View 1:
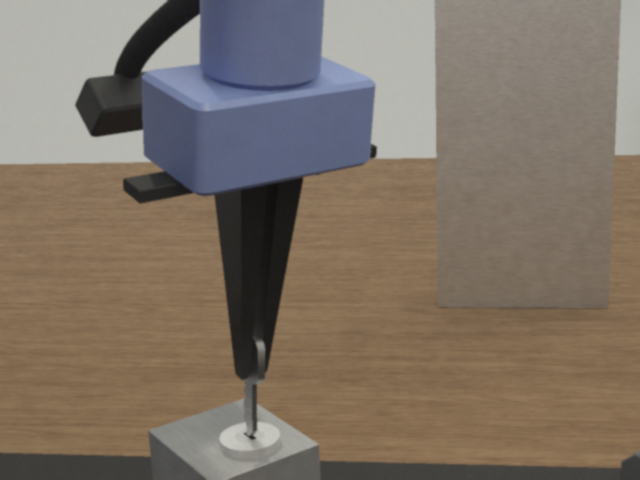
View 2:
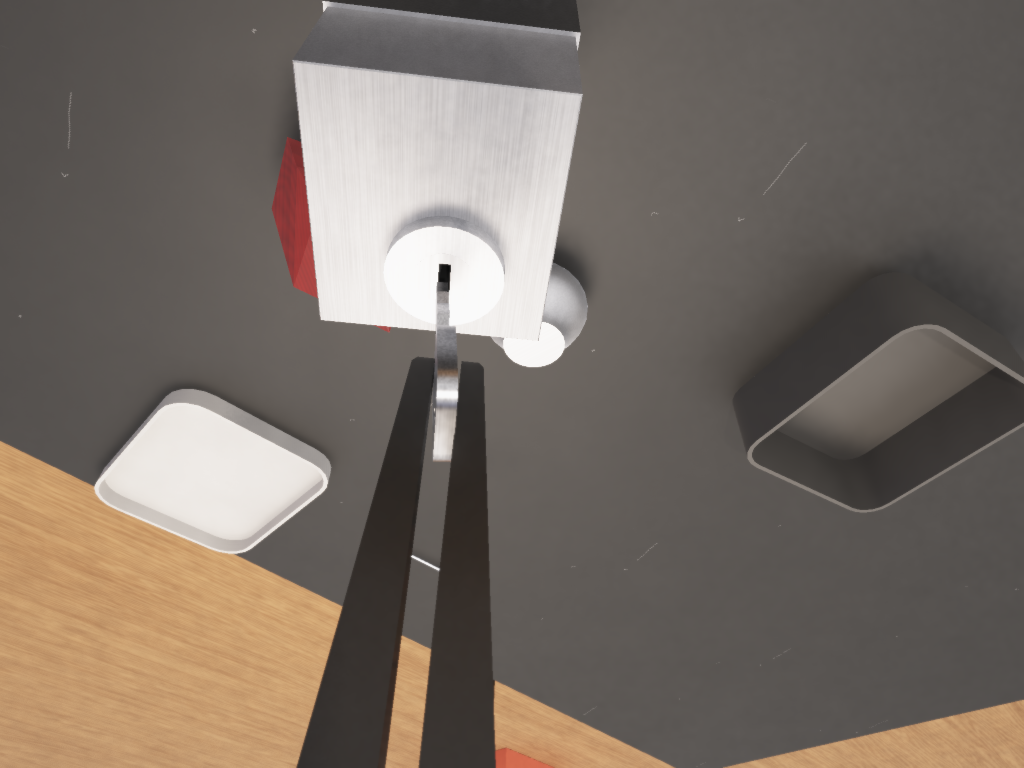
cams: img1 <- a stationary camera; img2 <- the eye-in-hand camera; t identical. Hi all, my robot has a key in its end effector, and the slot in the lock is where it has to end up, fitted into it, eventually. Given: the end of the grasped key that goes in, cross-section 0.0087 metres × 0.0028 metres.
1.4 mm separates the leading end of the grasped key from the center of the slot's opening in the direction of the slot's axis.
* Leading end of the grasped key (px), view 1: (250,434)
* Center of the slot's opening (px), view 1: (249,435)
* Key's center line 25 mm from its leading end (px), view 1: (249,385)
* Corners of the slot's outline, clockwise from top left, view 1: (242,433), (247,431), (257,438), (251,440)
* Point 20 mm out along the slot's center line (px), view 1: (247,398)
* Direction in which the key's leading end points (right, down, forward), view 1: [0.00, 0.98, 0.18]
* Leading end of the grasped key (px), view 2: (441,286)
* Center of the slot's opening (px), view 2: (444,278)
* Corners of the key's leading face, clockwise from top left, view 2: (436,281), (447,282), (447,291), (435,290)
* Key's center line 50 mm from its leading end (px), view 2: (444,431)
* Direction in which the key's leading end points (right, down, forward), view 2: [-0.09, -0.66, 0.75]
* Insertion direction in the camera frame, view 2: [0.02, -0.70, 0.71]
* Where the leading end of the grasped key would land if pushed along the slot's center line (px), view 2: (442,283)
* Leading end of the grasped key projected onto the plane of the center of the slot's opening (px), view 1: (250,437)

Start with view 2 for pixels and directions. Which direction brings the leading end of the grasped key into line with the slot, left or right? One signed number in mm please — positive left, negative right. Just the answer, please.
0

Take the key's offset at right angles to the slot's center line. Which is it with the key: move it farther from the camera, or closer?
Move it closer to the camera, 1 mm.

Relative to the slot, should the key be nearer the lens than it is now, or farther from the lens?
Nearer

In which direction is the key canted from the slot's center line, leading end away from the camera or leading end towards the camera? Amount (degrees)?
Away, 4°

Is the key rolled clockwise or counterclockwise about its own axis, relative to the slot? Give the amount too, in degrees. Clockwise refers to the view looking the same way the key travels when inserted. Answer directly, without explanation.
Clockwise, 1°

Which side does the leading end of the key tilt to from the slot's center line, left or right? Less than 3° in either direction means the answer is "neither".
Left

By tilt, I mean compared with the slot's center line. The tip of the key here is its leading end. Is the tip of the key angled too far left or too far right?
Too far left
